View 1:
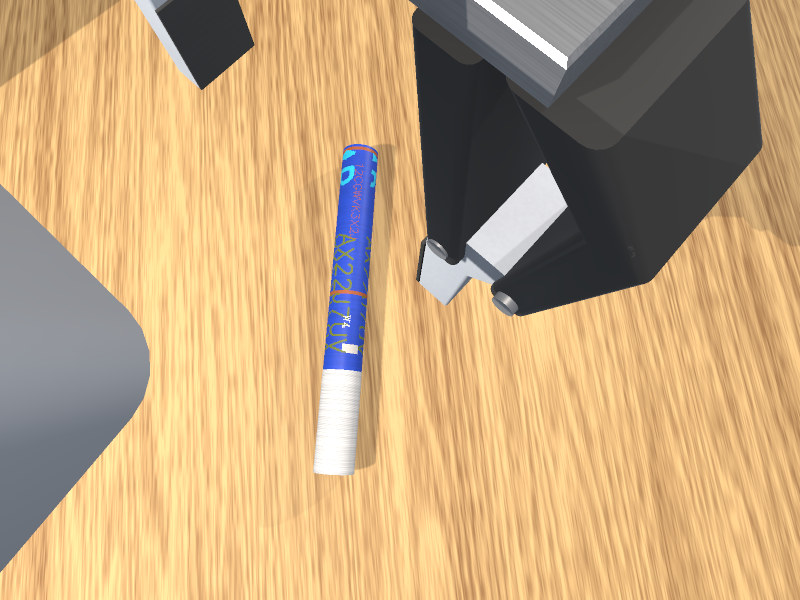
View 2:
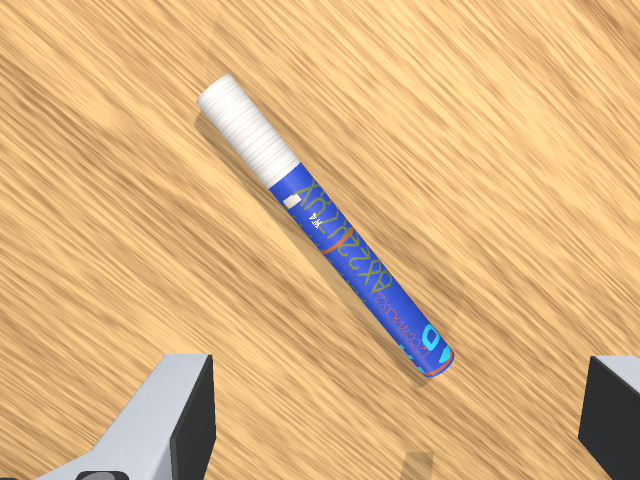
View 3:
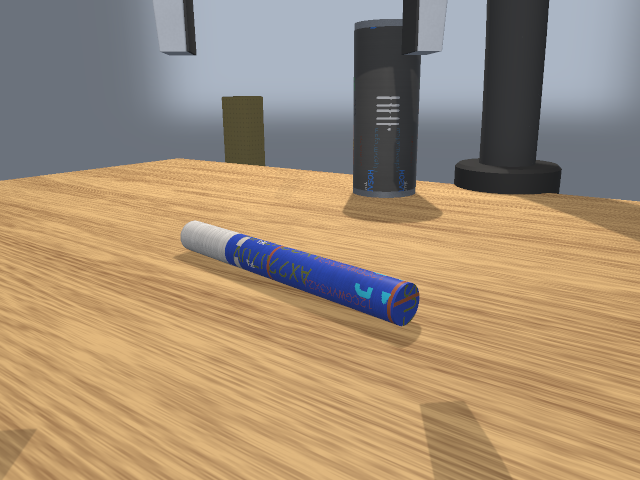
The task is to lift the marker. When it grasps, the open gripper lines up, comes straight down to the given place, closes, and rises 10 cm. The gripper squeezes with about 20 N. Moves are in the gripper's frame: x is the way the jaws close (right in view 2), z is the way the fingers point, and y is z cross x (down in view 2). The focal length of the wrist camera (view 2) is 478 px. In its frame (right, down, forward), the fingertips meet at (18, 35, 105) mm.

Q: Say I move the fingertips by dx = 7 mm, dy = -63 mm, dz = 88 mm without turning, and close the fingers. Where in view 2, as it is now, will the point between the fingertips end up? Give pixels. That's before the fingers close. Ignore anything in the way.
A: (387, 110)

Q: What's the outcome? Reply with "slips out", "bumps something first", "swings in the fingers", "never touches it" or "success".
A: bumps something first

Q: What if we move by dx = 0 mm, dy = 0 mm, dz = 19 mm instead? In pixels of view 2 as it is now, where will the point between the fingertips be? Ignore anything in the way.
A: (386, 355)

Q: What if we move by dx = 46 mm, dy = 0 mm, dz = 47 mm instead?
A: (520, 315)

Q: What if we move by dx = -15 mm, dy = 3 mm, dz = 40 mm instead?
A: (325, 333)

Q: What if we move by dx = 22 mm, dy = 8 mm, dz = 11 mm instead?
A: (479, 399)

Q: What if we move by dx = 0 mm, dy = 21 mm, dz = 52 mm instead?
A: (369, 368)

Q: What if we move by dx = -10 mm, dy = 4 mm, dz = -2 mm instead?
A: (352, 418)

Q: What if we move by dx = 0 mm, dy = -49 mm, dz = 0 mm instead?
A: (412, 173)

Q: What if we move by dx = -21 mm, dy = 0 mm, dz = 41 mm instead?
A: (306, 322)
